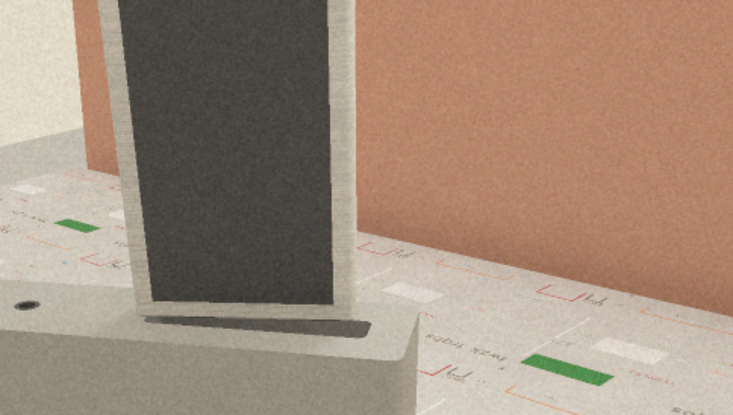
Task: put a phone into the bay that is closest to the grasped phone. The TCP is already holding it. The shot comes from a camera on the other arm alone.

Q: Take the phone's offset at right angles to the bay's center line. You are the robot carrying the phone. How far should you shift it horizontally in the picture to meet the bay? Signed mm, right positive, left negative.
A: +2.4 mm
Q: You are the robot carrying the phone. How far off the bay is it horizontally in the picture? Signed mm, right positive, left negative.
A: -2.4 mm
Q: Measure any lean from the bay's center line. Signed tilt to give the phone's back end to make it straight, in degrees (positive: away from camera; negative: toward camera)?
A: +7°
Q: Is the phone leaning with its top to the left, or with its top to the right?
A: Top to the left
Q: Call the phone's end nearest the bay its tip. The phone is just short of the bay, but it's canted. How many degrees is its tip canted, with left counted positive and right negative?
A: -2°
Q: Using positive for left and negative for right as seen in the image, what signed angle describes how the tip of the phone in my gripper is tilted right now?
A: -2°
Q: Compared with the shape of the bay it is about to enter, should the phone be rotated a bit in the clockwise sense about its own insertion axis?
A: Yes
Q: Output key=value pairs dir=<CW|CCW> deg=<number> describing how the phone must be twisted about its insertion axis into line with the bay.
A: dir=CW deg=6
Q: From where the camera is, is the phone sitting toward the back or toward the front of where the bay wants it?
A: back
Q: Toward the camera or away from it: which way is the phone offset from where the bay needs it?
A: Away
